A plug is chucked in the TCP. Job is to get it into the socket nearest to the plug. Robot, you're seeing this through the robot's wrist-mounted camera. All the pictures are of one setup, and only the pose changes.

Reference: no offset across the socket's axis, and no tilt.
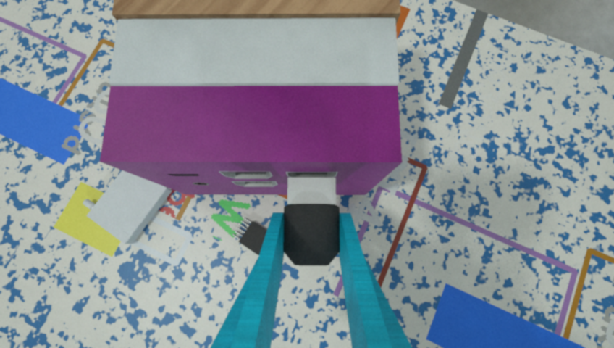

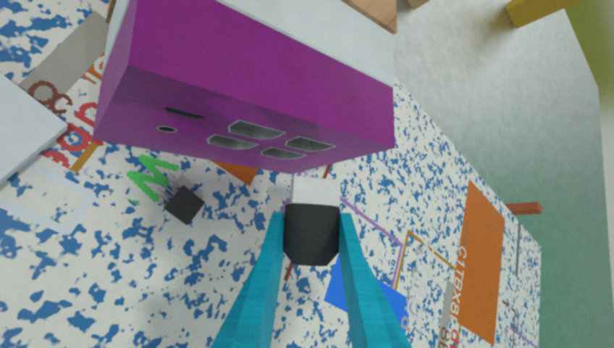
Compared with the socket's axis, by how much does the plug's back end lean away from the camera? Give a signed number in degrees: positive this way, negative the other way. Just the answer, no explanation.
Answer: 0

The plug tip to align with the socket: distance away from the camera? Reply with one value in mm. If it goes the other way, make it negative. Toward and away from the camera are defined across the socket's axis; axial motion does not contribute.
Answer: 4.7

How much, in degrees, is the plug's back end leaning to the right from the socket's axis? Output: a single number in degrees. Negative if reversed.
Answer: -2

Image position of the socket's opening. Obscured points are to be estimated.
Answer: (307, 145)

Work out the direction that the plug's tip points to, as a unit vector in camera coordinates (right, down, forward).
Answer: [0.05, -0.98, 0.20]

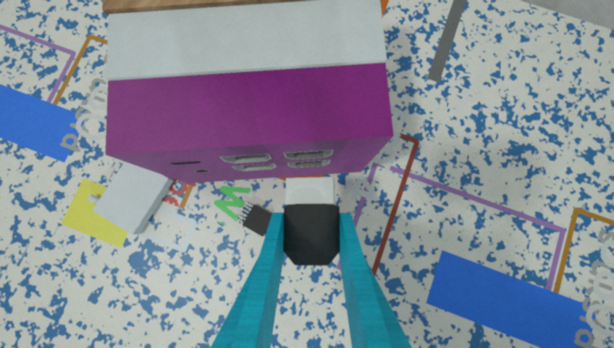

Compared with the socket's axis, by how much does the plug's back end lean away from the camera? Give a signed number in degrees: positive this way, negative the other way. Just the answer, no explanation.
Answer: -3

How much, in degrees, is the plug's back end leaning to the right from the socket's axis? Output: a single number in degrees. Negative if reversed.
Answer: -4

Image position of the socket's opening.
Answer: (308, 155)

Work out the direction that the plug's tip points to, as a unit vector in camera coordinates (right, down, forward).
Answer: [0.01, -0.98, 0.21]
